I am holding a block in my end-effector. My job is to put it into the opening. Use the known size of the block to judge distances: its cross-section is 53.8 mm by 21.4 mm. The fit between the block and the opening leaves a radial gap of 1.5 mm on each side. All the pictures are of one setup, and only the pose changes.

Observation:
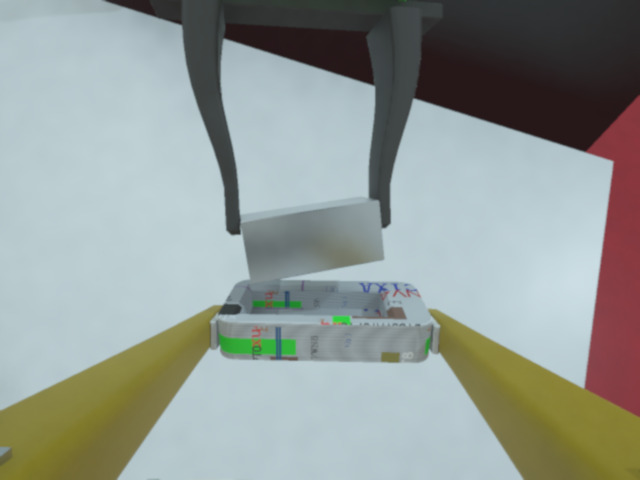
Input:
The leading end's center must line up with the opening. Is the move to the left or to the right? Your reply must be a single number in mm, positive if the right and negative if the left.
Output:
0
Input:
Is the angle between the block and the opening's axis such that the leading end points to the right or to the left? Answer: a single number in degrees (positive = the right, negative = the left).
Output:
7.7
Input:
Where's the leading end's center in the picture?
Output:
(314, 265)
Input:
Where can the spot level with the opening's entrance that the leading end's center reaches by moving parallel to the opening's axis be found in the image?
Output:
(314, 293)

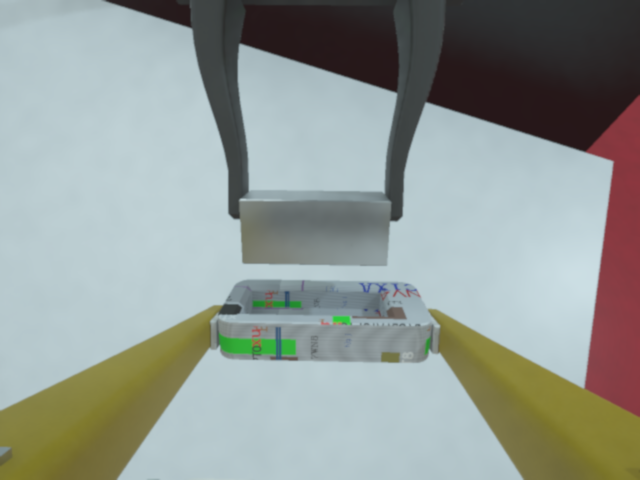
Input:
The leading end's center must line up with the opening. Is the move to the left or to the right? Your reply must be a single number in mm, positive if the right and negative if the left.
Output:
0
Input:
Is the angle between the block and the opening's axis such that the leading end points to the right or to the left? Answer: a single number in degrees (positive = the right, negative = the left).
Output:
0.0
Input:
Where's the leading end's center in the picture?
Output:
(315, 255)
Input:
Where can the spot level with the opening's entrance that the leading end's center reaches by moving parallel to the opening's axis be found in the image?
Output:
(315, 299)

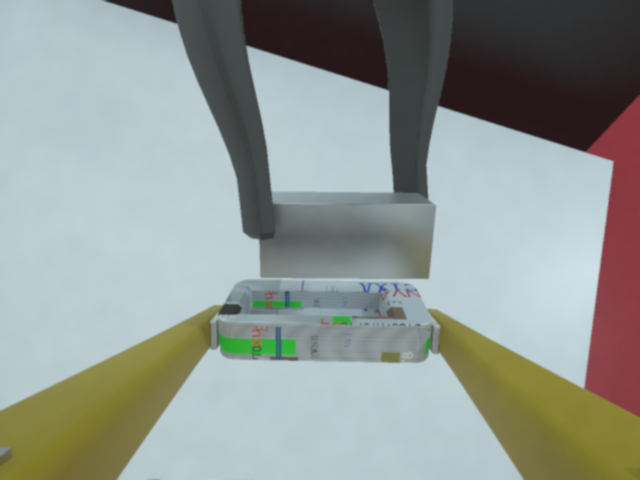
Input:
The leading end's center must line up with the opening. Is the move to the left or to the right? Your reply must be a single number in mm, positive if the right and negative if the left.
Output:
-10
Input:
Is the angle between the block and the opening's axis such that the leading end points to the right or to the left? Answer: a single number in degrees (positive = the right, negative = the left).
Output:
-0.2
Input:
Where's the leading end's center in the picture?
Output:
(342, 267)
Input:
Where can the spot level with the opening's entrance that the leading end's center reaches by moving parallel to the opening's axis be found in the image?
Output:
(340, 323)

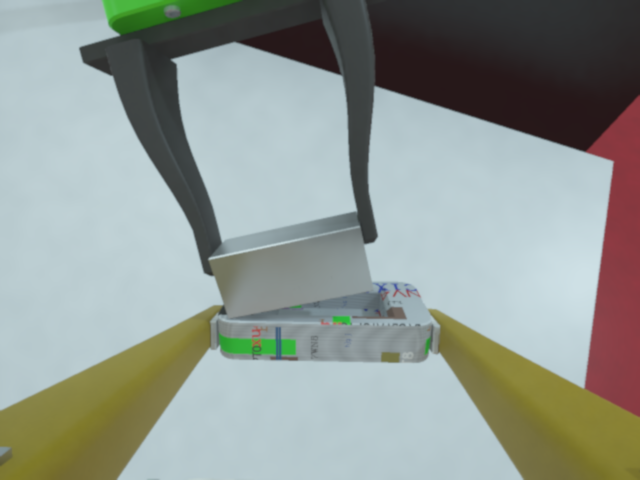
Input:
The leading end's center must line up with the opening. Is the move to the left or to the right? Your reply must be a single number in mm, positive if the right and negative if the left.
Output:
5
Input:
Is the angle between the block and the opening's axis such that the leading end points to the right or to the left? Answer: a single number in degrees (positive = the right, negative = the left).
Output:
13.9
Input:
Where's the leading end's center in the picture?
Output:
(302, 292)
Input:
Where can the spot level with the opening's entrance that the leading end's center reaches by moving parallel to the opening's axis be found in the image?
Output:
(302, 308)

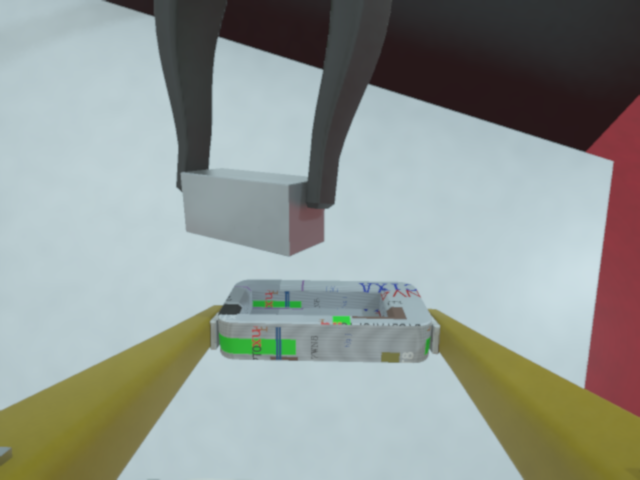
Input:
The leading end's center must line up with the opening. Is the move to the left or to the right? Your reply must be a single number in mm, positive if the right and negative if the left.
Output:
25
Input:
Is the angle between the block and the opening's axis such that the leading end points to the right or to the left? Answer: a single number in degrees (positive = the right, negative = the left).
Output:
0.0
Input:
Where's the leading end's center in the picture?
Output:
(252, 237)
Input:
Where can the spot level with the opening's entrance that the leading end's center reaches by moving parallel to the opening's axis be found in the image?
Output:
(254, 297)

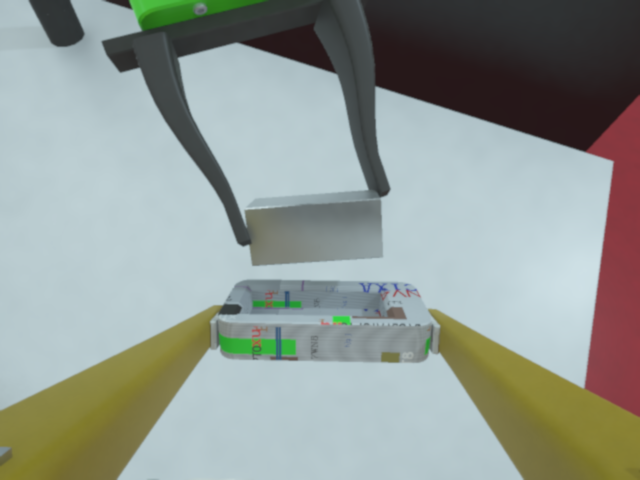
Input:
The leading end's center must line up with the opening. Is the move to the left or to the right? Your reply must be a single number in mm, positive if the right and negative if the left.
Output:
-1
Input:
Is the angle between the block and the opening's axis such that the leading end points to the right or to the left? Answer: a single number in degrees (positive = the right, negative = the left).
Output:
5.3
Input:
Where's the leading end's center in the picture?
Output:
(318, 253)
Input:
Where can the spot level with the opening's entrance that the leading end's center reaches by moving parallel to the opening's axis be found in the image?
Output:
(317, 285)

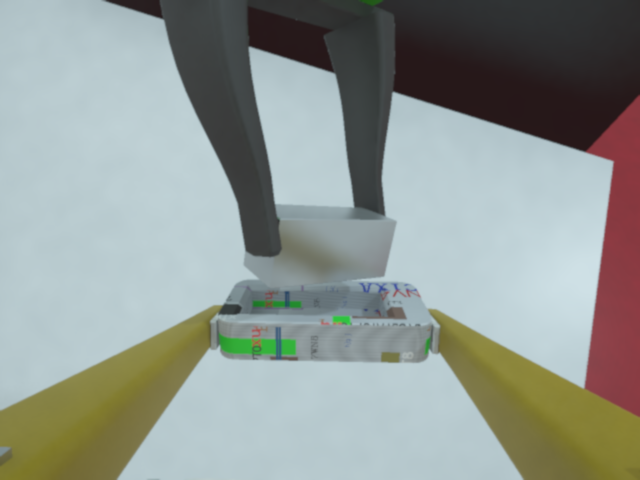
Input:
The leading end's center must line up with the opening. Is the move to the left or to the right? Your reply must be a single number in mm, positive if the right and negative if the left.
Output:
-1
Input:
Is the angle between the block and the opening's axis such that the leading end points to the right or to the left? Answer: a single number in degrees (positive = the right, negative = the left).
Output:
-9.1
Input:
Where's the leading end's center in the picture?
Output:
(317, 272)
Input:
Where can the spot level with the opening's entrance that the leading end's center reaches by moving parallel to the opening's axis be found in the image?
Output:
(317, 301)

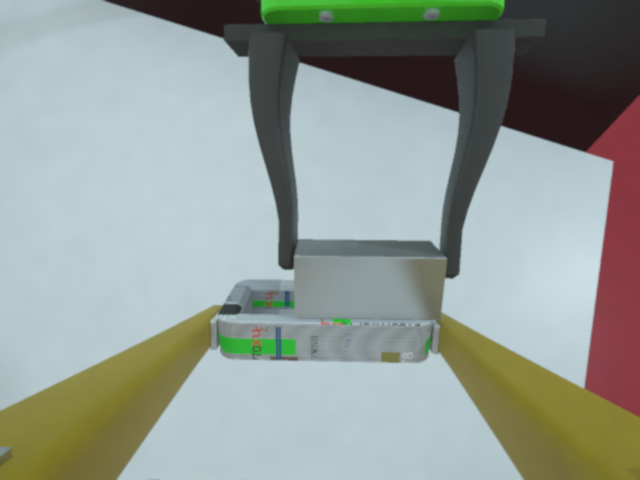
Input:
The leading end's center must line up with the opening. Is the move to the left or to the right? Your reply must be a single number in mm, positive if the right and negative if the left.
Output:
-20
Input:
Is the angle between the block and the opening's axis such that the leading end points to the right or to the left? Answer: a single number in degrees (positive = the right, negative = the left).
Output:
0.0
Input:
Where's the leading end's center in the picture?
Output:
(364, 306)
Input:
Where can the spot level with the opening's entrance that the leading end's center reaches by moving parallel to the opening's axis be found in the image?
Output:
(364, 306)
